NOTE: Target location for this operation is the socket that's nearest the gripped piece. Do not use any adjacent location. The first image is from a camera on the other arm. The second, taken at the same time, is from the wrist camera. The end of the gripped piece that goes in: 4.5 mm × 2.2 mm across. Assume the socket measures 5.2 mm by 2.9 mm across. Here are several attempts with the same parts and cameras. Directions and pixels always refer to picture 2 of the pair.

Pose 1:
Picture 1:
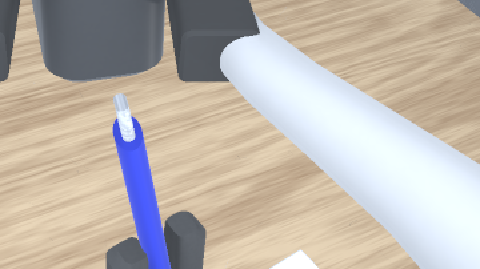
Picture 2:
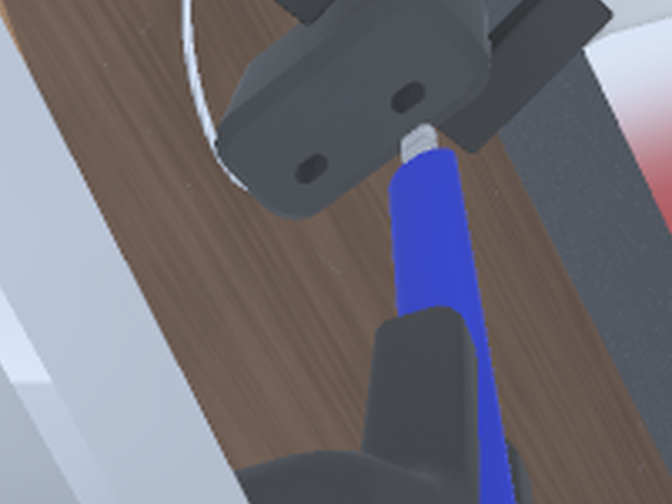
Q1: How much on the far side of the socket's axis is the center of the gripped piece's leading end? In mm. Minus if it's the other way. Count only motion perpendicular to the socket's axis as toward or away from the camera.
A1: -0.5

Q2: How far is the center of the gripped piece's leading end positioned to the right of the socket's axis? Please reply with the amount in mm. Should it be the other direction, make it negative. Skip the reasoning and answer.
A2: 1.7

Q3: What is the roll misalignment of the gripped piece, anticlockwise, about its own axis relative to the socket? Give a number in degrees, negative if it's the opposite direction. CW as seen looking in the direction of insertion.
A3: 1

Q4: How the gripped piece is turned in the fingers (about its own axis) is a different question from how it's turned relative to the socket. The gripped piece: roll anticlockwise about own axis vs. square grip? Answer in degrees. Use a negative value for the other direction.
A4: 21

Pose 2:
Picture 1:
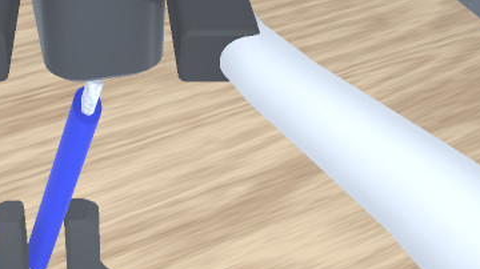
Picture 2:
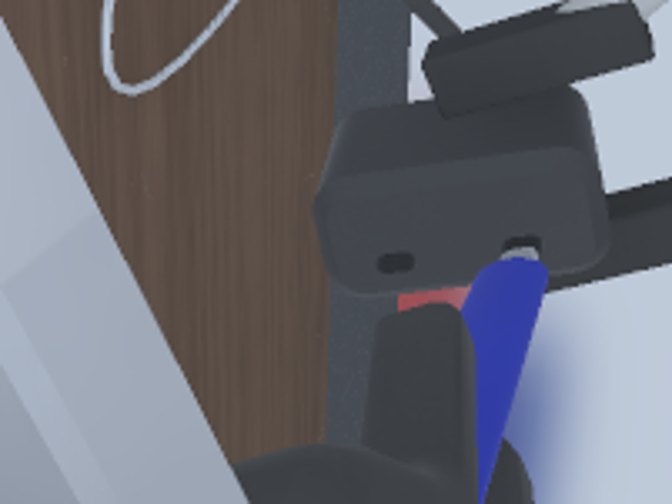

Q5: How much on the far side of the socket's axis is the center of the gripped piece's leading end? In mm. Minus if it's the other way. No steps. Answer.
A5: -2.7

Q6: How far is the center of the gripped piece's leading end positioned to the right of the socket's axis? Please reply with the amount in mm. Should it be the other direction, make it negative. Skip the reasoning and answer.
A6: -0.4

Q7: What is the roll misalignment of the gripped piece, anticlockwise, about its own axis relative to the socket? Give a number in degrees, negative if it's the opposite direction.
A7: 9

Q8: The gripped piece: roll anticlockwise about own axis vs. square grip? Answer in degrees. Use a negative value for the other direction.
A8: 1

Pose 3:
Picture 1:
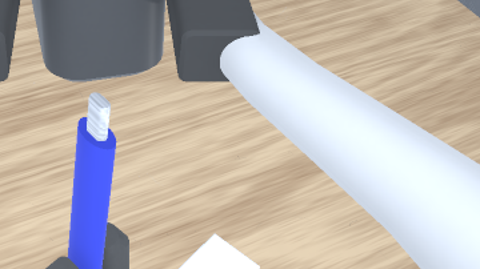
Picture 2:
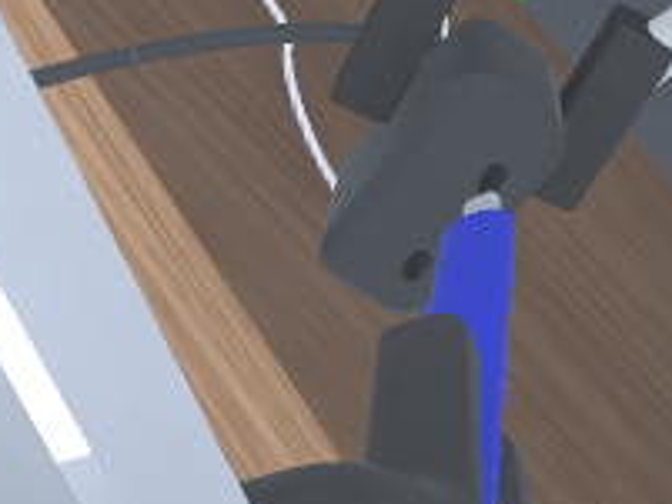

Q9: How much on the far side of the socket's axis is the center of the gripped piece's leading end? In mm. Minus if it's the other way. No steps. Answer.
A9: -2.8

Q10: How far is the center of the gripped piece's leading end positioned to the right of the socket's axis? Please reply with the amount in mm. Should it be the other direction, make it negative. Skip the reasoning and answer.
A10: -1.2

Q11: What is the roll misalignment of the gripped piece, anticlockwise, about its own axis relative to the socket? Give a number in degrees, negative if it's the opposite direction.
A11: -25

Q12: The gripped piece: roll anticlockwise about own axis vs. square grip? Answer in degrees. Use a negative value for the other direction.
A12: 8

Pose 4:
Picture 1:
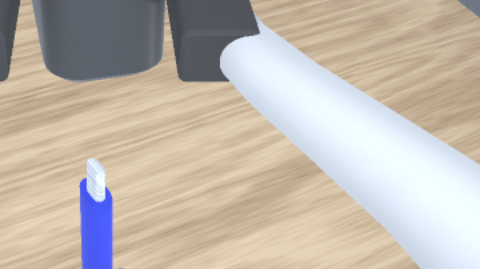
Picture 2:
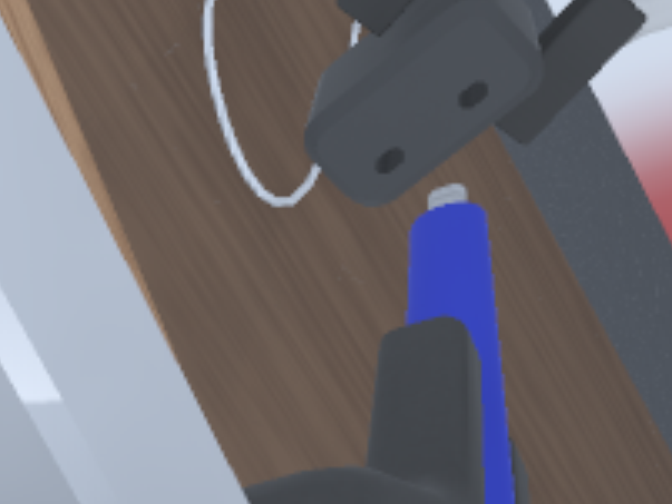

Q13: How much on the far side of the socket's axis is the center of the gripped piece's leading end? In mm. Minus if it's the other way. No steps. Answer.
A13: -0.6

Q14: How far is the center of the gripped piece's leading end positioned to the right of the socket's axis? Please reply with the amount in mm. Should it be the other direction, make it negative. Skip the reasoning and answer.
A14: -3.9

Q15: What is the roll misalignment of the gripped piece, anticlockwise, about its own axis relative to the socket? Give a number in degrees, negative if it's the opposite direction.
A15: -22

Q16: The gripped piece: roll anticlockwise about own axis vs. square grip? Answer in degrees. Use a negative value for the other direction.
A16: -1

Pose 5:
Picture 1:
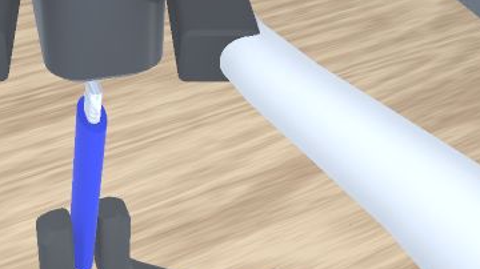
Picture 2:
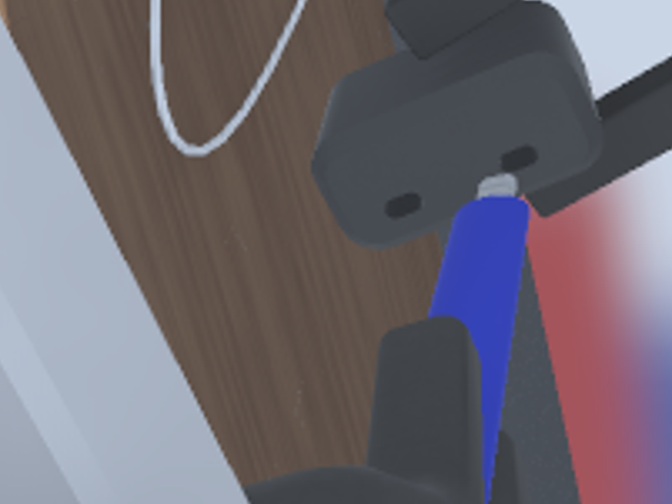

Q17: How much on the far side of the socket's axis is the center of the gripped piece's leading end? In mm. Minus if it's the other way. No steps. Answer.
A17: -2.3

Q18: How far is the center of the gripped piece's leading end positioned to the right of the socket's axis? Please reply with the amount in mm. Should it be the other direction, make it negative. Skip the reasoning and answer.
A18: -2.7

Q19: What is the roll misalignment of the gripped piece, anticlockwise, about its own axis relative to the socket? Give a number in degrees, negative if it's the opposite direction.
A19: -5

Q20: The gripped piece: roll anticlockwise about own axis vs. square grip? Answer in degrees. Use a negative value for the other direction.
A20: 0
